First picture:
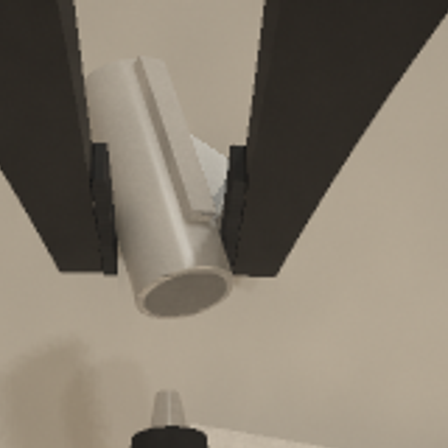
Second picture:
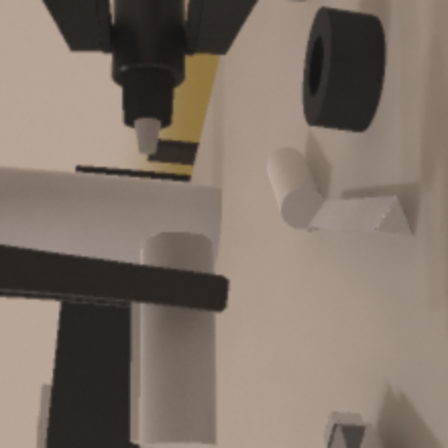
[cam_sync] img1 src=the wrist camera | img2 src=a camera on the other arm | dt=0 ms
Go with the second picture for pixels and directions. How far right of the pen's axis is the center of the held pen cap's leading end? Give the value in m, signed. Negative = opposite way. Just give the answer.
0.0069
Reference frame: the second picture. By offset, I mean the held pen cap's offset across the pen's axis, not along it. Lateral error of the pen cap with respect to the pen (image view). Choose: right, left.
Right
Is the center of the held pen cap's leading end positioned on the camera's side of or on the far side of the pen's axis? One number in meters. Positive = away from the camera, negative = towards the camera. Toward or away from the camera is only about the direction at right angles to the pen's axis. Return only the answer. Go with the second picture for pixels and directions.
0.0036
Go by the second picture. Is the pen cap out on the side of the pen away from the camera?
Yes
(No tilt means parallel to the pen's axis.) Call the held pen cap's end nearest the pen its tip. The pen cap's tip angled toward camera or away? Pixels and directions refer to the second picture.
away
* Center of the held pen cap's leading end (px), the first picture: (185, 295)
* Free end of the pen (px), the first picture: (167, 394)
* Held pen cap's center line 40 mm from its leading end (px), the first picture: (126, 105)
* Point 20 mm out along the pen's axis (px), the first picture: (162, 273)
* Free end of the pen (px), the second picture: (147, 152)
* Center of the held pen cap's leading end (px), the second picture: (177, 244)
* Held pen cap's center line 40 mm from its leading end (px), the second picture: (178, 427)
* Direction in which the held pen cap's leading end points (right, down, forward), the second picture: [0.02, -0.97, 0.23]
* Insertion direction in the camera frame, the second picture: [0.03, -1.00, 0.03]
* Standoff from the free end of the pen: 0.0198 m
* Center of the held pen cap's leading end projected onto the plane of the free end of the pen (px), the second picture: (178, 157)
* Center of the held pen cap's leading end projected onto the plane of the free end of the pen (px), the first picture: (191, 411)
